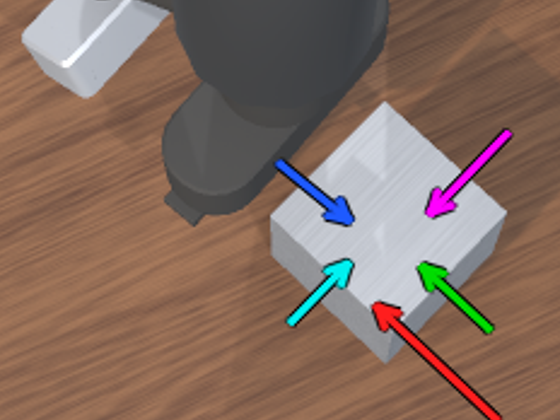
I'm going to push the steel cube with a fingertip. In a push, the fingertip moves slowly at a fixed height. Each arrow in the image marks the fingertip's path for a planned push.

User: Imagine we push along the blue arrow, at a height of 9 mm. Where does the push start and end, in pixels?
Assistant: From (279, 163) to (348, 220)

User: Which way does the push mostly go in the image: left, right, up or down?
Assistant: right

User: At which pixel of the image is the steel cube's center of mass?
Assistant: (385, 234)

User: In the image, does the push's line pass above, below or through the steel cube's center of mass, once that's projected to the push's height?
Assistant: Through it

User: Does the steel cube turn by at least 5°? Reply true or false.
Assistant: false
